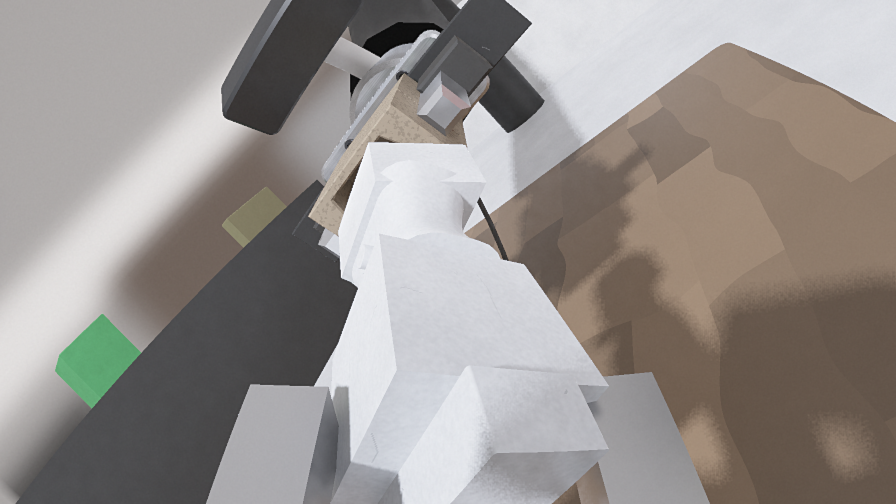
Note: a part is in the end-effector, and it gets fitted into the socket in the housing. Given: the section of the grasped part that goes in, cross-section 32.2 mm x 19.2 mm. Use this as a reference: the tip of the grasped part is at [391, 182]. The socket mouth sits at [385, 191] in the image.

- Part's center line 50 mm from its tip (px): [432, 347]
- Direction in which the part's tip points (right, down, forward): [-0.21, -0.59, 0.78]
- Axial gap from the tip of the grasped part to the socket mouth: 18 mm
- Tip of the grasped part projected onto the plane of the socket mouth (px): [397, 157]

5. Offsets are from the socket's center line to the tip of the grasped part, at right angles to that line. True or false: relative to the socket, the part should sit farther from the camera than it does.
True

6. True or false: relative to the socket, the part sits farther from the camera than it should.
False

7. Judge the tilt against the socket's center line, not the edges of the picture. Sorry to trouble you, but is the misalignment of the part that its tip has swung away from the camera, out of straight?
No

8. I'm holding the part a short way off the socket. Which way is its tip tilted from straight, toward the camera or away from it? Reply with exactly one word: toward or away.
toward

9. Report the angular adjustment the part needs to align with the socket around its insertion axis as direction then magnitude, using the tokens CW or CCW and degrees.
CW 17

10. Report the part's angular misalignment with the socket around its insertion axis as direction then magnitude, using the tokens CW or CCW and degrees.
CCW 17

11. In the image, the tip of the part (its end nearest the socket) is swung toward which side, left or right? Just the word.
left
